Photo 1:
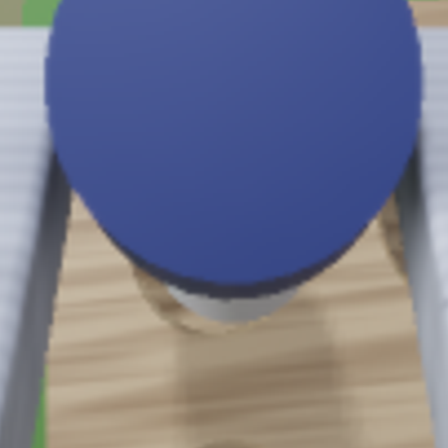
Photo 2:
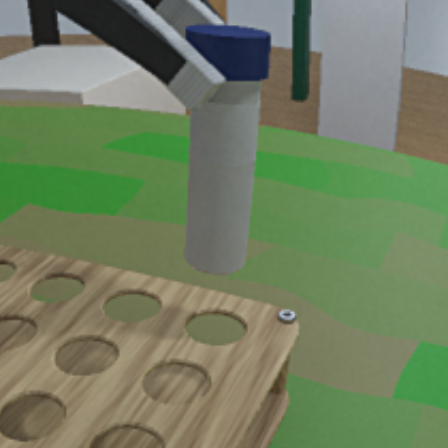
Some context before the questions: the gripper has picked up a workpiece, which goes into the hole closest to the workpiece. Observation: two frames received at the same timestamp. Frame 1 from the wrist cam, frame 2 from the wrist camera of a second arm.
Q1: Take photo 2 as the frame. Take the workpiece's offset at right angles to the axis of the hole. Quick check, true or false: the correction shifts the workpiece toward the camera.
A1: False
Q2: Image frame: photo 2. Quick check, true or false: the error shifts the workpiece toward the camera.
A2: True
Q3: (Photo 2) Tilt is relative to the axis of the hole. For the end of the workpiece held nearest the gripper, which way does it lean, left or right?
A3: right
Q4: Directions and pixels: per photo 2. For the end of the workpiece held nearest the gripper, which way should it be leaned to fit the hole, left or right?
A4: left
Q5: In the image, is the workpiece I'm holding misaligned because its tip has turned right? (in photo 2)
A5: No
